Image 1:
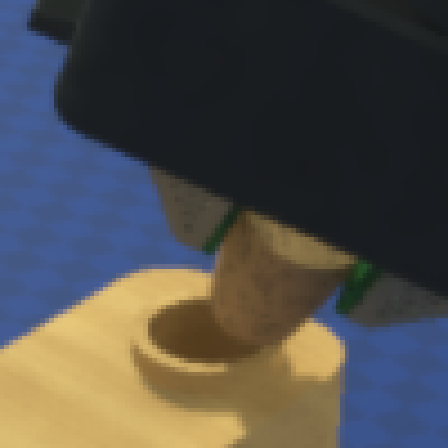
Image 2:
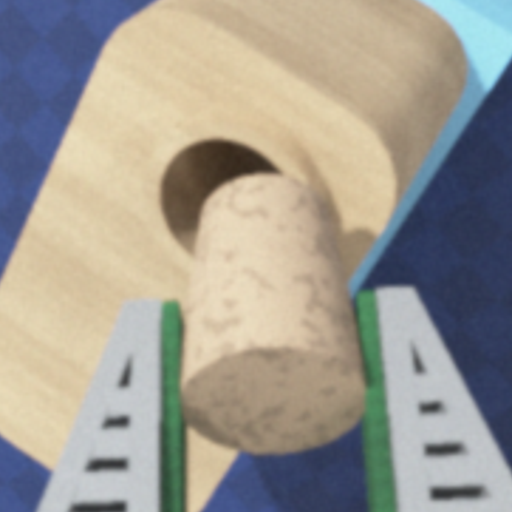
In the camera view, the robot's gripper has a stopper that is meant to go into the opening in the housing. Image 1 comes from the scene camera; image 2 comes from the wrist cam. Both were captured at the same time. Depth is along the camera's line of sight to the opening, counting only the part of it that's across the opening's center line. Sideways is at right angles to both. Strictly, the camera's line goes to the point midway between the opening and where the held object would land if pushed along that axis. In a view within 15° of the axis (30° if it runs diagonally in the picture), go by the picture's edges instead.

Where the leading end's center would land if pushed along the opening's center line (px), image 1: (254, 329)
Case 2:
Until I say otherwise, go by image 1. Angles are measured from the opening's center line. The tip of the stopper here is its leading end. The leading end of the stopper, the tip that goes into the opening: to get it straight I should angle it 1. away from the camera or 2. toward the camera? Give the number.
2
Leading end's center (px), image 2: (264, 219)
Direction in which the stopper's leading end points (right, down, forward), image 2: [-0.03, -0.71, 0.70]
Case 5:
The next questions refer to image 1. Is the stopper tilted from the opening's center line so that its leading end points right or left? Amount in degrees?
16° left
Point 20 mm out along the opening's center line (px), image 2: (159, 286)
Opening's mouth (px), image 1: (208, 330)
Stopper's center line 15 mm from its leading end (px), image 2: (269, 324)
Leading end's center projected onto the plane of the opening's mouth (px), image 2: (279, 201)
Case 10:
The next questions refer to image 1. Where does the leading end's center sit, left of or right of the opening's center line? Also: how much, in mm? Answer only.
6.8 mm right
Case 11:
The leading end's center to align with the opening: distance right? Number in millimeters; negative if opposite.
-6.8
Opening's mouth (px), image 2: (227, 208)
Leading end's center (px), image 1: (256, 301)
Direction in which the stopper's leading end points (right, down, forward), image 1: [-0.20, 0.49, 0.85]
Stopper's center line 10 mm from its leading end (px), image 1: (277, 265)
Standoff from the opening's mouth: 5.0 mm
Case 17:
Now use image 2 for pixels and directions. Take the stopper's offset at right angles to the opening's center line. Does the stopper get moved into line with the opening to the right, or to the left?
left
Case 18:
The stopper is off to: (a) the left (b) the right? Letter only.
b
